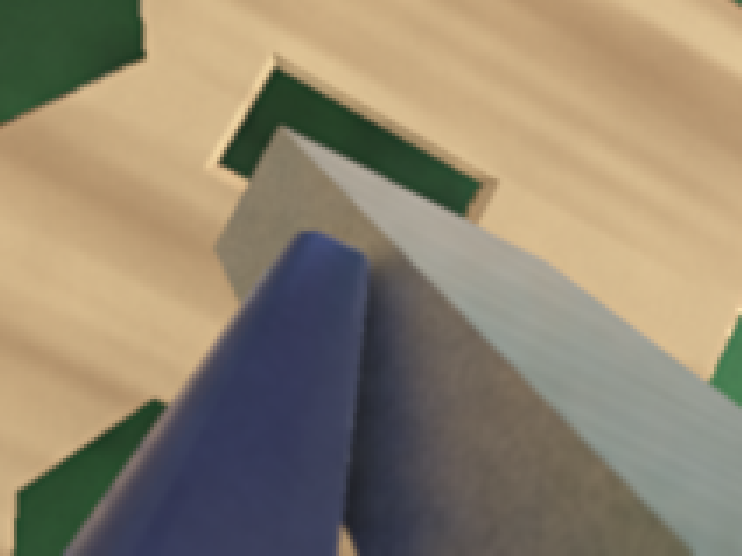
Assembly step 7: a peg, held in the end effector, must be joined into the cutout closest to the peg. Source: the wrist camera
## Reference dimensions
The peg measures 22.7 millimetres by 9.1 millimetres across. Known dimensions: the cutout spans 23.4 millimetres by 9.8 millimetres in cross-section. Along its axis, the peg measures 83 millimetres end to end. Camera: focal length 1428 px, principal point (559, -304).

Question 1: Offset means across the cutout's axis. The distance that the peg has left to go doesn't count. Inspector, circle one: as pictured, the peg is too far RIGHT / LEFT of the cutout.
Left

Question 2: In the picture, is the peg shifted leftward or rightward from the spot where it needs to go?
It's shifted leftward.

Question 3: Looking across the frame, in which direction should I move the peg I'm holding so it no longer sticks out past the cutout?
To the right.

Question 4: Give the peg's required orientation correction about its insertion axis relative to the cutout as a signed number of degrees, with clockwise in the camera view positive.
1.9°
